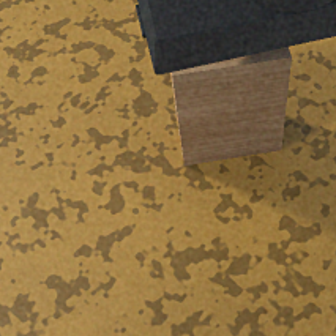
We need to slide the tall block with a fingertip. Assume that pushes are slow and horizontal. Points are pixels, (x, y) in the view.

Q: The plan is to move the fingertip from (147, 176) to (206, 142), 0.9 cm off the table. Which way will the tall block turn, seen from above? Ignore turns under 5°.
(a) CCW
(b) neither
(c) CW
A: b
